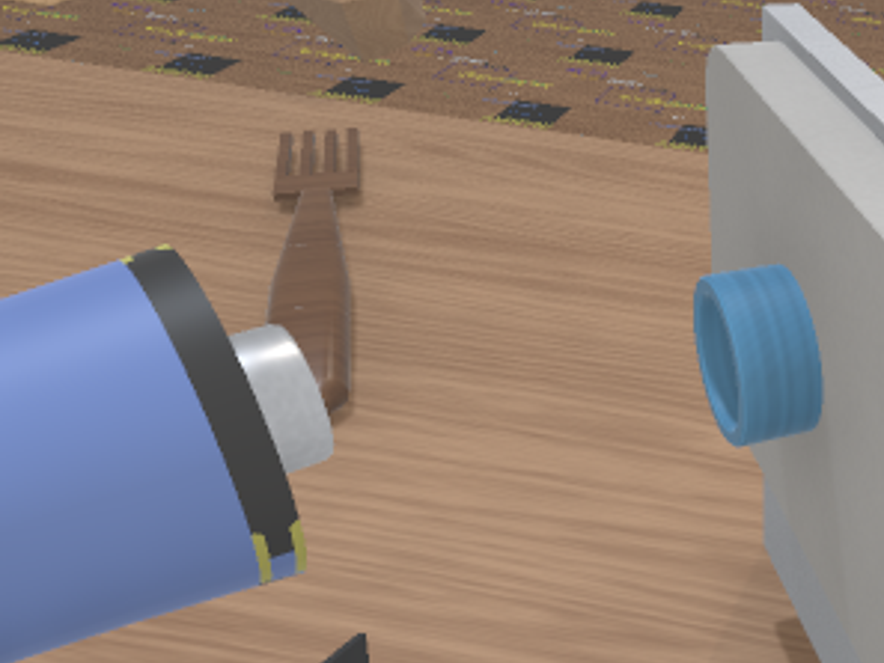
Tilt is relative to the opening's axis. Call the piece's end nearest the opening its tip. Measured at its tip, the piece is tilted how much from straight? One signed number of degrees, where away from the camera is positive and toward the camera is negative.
+16°

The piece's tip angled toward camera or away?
away

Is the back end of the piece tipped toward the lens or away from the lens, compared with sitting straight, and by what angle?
Toward the lens, 16°

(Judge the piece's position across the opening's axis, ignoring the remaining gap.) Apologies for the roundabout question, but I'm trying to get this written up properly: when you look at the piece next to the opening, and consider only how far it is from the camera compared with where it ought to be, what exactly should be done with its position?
Move it closer to the camera

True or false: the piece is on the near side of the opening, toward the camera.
False

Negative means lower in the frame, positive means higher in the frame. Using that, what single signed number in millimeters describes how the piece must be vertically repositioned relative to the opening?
-4.9 mm

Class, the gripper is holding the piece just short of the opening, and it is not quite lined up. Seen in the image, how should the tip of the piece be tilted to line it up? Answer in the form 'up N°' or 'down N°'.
down 9°

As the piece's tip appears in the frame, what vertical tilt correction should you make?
Tip tilted down
